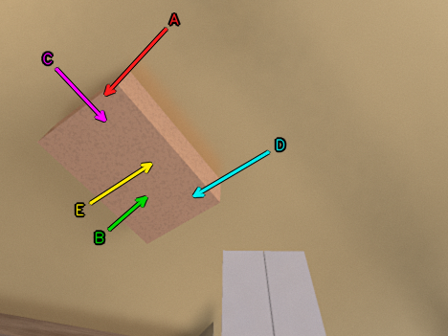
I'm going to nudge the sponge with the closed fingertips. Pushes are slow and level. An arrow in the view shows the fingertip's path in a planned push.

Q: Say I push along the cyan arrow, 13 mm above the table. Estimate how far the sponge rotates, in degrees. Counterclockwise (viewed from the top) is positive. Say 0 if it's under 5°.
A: -22
